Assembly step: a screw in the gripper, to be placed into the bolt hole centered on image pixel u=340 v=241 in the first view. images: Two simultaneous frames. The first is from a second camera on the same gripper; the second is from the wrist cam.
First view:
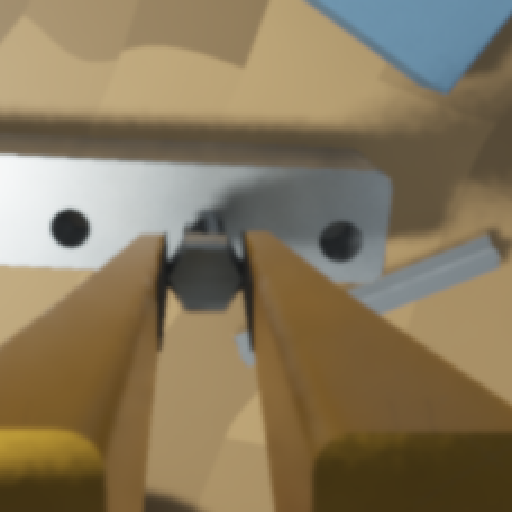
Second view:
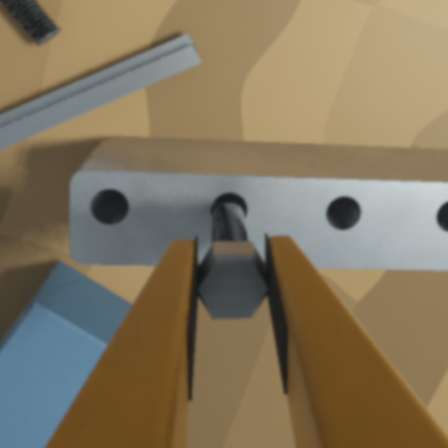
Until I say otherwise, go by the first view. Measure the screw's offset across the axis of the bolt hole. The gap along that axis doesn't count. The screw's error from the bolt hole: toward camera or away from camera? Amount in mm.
Toward camera, 15.0 mm.
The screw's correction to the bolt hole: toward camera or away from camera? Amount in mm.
Away from camera, 15.0 mm.
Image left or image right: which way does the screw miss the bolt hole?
Image left
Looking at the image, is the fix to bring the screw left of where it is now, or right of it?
The fix is to bring it right.
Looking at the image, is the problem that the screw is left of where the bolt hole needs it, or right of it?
It's left of it.
